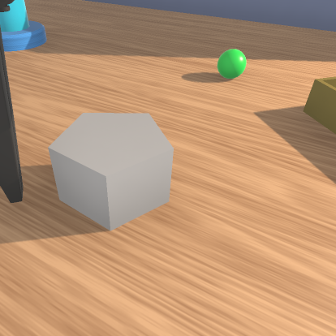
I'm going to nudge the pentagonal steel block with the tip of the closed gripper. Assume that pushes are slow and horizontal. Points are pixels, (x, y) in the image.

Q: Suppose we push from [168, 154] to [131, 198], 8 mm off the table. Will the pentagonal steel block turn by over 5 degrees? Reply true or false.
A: true
